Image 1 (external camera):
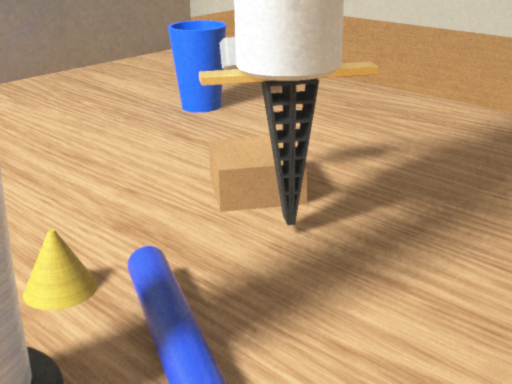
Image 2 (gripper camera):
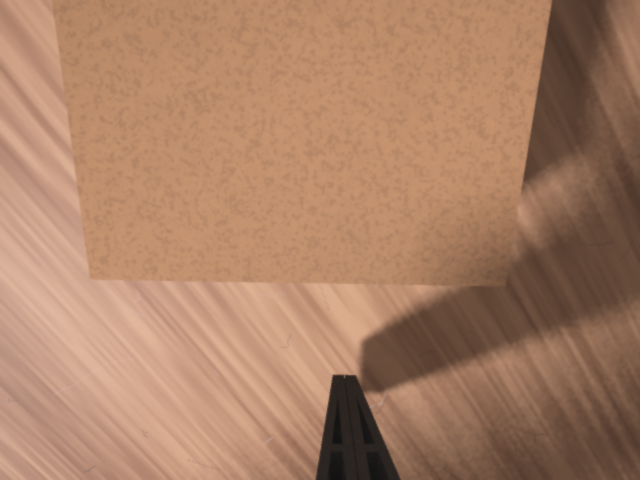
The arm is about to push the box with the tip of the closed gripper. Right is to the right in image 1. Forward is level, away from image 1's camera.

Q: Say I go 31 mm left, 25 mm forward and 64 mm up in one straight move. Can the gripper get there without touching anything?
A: Yes
